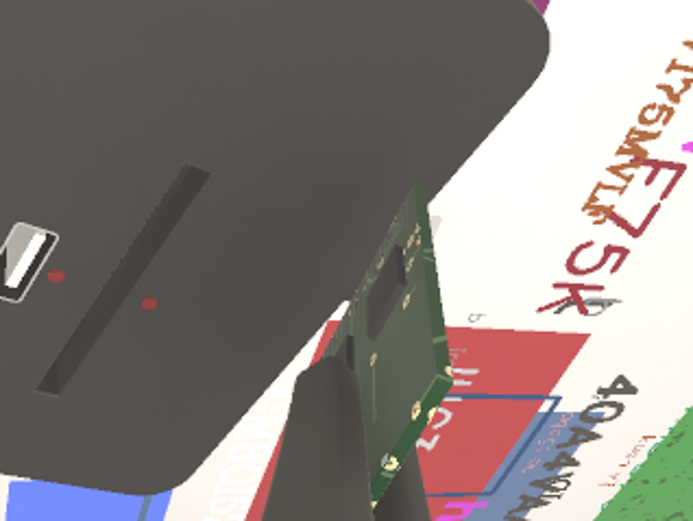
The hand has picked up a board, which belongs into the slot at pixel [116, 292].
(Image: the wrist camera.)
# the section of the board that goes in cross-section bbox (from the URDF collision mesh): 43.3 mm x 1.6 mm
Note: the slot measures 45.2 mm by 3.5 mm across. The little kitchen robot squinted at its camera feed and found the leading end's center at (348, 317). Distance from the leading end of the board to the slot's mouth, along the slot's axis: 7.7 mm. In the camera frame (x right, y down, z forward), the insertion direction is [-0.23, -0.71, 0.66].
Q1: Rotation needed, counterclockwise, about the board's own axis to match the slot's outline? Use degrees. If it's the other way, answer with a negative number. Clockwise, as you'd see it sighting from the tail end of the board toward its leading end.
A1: -10
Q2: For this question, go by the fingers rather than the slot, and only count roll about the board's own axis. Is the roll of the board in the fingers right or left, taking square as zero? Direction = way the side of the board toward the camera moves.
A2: left
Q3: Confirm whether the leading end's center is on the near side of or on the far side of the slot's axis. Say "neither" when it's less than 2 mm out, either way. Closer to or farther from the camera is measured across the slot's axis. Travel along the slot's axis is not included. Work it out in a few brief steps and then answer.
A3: Leading end at (348, 317), slot at (116, 292)
Gap along the axis ≈ 7.7 mm
Pushed straight in, it lands at (336, 278)
Its miss has a component of 27.7 px to the far side
Scale that way ≈ 5.12 px/mm
Offset = 27.7 / 5.12 = 5.4 mm
So: far side
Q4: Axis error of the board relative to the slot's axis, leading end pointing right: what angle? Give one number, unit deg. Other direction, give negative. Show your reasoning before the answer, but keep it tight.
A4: Leading end at (348, 317)
10 mm back along its center line: (347, 360)
If it were straight, that would be at (365, 373)
The difference has a component of 16.6 px left
At about 7.76 px/mm, that's 16.6 / 7.76 = 2.1 mm
Its tail end leans asin(2.1 / 10) = 12° that way, so its leading end points right
So: 12
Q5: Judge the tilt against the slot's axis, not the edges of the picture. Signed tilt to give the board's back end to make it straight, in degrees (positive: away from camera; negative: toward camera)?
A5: +15°
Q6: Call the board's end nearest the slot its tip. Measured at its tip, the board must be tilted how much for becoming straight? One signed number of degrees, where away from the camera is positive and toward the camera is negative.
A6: -15°
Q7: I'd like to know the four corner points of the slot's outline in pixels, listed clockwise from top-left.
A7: (186, 165), (211, 175), (58, 396), (35, 391)
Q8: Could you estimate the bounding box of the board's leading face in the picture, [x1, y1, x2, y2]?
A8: [284, 184, 424, 428]
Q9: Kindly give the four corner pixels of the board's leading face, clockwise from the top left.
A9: (412, 184), (424, 189), (294, 428), (284, 425)
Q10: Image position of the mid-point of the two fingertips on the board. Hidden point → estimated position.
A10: (356, 406)
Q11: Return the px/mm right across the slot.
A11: 7.7
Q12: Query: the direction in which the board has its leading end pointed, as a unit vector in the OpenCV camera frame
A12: [0.00, -0.54, 0.84]
